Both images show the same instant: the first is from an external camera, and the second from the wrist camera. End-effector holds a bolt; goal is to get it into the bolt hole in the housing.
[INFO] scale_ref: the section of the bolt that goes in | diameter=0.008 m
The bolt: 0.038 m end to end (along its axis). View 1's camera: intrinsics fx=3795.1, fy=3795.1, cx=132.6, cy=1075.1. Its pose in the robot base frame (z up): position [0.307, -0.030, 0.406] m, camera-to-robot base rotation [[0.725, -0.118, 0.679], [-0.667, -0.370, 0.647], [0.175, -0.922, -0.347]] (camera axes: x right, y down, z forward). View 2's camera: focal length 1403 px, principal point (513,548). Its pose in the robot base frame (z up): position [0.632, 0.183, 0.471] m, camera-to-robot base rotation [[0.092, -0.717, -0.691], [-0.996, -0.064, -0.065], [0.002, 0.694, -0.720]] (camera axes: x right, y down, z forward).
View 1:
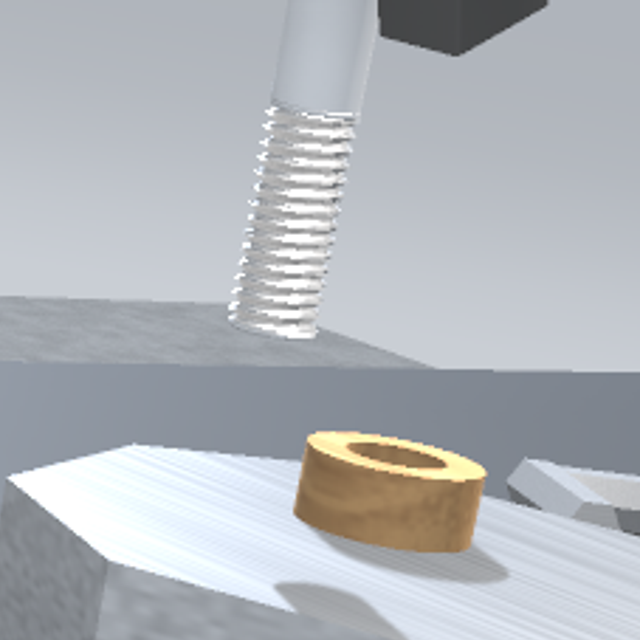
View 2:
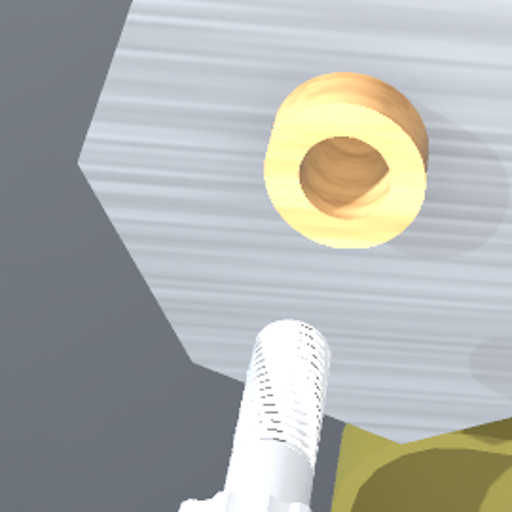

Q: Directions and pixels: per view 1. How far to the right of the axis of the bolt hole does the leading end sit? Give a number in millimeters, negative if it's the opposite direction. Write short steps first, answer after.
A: Leading end at (271,331), bolt hole at (396,455)
Gap along the axis ≈ 9.9 mm
Pushed straight in, it lands at (250,443)
Its miss has a component of 146.1 px left
Scale that way ≈ 11.36 px/mm
Offset = 146.1 / 11.36 = 12.9 mm
Answer: -12.9
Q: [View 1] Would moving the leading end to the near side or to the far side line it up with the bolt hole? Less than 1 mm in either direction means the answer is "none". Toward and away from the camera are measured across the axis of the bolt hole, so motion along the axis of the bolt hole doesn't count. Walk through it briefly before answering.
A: View 1: leading end at (271,331), bolt hole at (396,455)
View 2: leading end at (292,349), bolt hole at (345,179)
Let g be the gap along the axis, d the offset away from view 1's camera, and s the offset to the right in view 1
s ≈ -12.9 mm
In view 1 it looks 8.3 mm out along the axis: 0.98 g + 0.18 d = 8.3
In view 2 it looks -2.4 mm across the axis (right is positive): -0.77 d + 0.64 s = -2.4
Solving: g = 9.9 mm, d = -7.6 mm
Answer: far side
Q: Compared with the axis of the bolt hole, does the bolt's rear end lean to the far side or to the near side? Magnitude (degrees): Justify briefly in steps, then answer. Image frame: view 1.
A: If it were straight, the bolt would be seen about 81° from end-on
It's seen about 81° from end-on
Its rear end leans 81 - 81 = 0°
Answer: 0°
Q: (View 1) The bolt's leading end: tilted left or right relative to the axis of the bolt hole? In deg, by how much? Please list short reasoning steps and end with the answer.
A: Leading end at (271,331)
20 mm back along its center line: (316,97)
If it were straight, that would be at (315,96)
The difference has a component of 0.9 px right
At about 11.85 px/mm, that's 0.9 / 11.85 = 0.1 mm
Its rear end leans asin(0.1 / 20) = 0° that way
Answer: 0°
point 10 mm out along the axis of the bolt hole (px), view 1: (419,344)
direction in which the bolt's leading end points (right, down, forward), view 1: [-0.18, 0.92, 0.35]
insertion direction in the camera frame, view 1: [-0.17, 0.92, 0.35]
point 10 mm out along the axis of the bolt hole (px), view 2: (336,231)
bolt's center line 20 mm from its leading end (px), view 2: (270,478)
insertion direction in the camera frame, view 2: [0.00, -0.69, 0.72]
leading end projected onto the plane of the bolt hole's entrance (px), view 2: (303,295)
